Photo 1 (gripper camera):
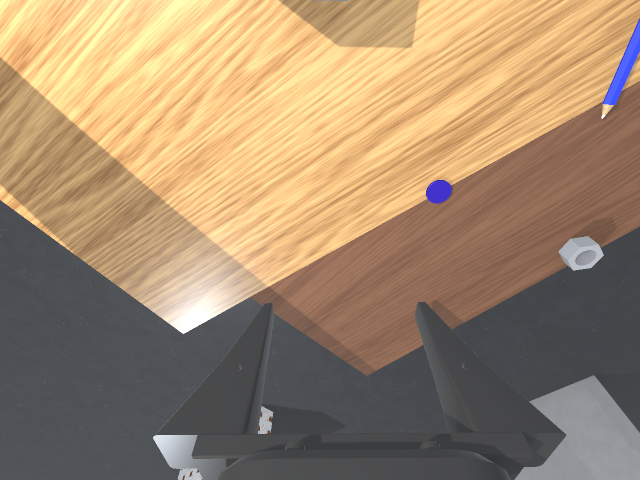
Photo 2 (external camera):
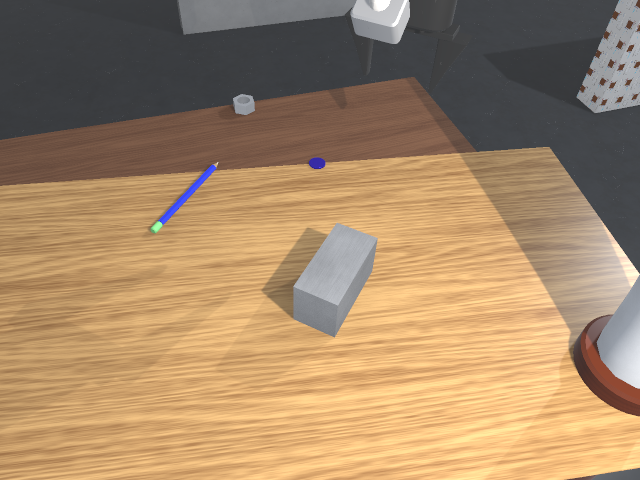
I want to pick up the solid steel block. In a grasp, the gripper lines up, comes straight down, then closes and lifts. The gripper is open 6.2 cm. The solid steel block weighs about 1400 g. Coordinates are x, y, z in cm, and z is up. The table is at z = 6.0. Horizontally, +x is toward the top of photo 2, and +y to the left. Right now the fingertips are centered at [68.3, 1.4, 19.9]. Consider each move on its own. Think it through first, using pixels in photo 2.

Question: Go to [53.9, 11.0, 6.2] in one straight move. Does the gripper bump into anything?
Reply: Path of the gripper's tip: [398, 82] to [291, 287]
Height above the table: 13.9 cm to 0.2 cm
After 14.6 cm, a finger hits the solid steel block at [356, 230].
Answer: Yes

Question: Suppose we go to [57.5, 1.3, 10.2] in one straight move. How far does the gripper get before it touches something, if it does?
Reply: Path of the gripper's tip: [398, 82] to [394, 233]
Height above the table: 13.9 cm to 4.2 cm
Nothing is in the way.
Answer: All the way
